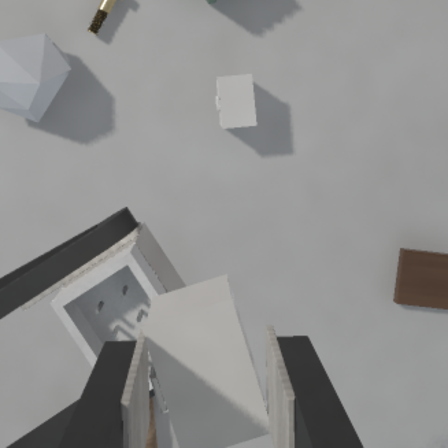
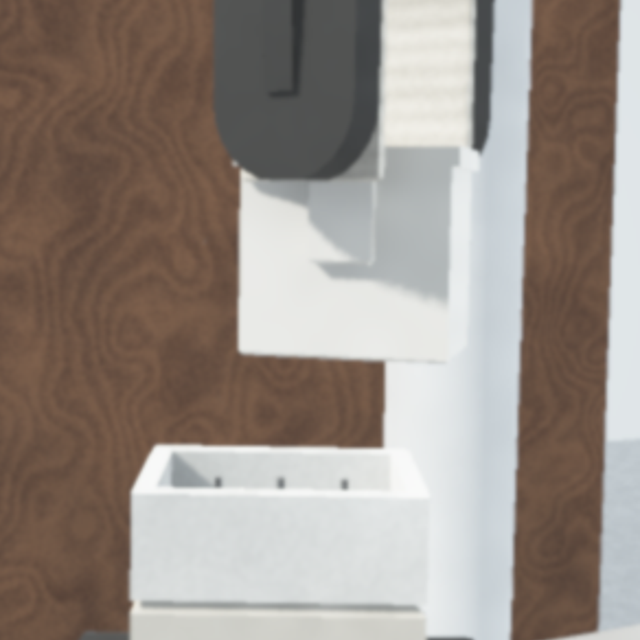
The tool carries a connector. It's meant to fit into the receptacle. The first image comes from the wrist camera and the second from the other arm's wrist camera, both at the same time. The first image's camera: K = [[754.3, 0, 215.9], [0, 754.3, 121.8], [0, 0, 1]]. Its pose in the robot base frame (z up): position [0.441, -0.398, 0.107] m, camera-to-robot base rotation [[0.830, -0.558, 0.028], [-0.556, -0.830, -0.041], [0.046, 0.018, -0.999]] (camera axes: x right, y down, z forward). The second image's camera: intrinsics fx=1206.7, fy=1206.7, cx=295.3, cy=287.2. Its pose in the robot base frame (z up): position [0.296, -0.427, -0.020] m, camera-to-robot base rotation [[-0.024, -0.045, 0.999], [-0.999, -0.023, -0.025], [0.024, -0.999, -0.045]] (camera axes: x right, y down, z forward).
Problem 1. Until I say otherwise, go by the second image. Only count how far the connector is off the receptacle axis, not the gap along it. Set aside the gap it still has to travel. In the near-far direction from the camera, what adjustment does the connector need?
Move it nearer the camera.
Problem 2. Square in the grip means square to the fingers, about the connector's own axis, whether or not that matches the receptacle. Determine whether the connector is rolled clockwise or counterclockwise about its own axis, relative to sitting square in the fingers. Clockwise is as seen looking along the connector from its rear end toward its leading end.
counterclockwise
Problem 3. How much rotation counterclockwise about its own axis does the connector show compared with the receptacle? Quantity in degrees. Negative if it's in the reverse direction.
-16
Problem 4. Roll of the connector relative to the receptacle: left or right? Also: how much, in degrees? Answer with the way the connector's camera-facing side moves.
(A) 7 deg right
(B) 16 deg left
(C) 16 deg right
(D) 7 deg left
B
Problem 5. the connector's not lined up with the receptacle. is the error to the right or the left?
to the right
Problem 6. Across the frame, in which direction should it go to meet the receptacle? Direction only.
left
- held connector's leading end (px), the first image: [206, 338]
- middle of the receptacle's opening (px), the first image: [125, 331]
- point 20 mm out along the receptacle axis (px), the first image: [112, 367]
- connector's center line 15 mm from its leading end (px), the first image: [207, 366]
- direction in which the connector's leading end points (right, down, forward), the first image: [-0.02, -0.03, 1.00]
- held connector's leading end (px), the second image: [356, 350]
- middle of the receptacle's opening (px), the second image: [281, 469]
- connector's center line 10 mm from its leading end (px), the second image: [358, 254]
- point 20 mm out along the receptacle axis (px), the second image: [285, 253]
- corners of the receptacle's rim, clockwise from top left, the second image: [171, 449], [391, 453], [407, 491], [154, 487]
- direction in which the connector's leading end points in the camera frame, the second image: [-0.02, 1.00, 0.07]
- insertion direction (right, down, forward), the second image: [-0.02, 1.00, 0.08]
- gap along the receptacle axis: 9 mm
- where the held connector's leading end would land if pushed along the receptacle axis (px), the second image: [354, 439]
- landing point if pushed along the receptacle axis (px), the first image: [206, 323]
